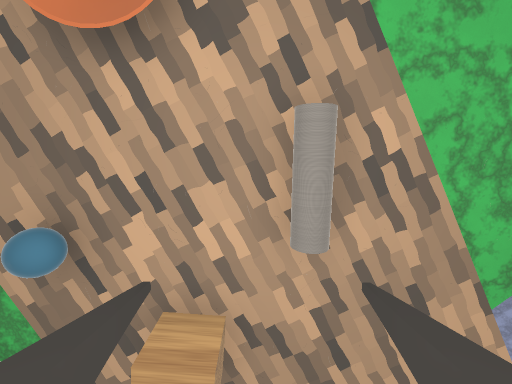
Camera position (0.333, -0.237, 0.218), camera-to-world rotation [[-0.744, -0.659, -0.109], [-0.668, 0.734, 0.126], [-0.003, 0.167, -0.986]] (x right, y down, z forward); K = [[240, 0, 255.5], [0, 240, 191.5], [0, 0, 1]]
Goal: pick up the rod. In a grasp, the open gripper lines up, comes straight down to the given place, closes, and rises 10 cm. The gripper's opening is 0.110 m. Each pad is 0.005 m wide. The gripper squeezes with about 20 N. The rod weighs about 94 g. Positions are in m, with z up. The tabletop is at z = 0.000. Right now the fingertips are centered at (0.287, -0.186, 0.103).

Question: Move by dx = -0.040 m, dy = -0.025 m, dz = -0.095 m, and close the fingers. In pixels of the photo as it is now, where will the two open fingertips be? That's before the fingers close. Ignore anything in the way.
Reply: (246, 236) and (366, 237)

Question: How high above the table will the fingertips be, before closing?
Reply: 0.008 m

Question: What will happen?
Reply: It's held firmly, and lifts cleanly.
